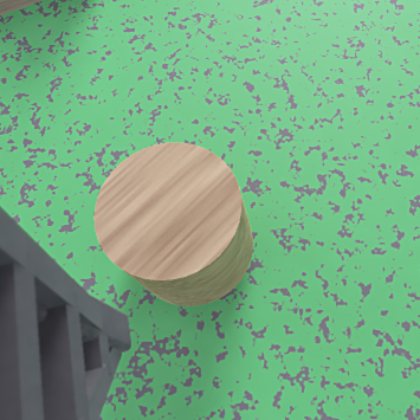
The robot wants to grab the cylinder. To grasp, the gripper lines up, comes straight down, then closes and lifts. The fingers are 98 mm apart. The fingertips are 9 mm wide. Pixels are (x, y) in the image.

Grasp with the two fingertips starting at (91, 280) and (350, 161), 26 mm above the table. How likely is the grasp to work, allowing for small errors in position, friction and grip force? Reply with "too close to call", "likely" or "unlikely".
likely
